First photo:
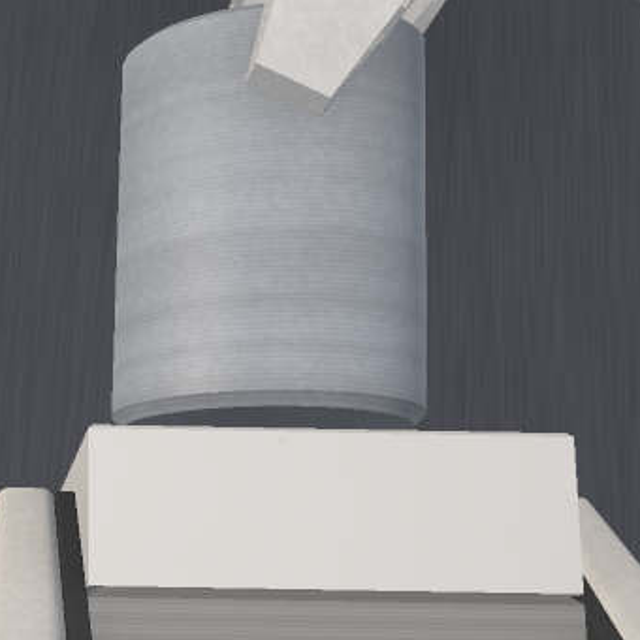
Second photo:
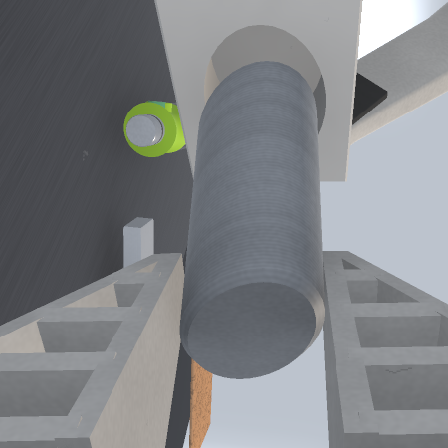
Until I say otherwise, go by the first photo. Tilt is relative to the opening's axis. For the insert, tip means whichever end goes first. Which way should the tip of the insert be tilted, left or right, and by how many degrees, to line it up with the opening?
Right, 2 degrees

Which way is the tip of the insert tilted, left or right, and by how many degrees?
Left, 2 degrees

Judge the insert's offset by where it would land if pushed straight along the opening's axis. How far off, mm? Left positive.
1.8 mm

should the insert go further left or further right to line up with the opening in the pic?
further right

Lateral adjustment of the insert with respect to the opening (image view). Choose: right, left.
Right

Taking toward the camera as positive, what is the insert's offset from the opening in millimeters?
-1.0 mm

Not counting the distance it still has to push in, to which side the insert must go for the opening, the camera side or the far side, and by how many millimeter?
To the camera side, 1.0 mm.
